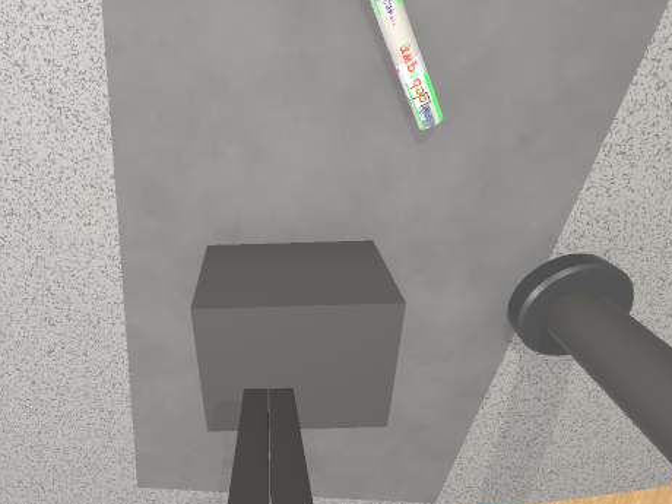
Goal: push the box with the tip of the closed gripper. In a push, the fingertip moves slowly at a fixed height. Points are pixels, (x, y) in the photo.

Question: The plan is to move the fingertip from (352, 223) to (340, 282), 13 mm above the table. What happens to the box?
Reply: It slides, and turns clockwise by about 10° (seen from above).
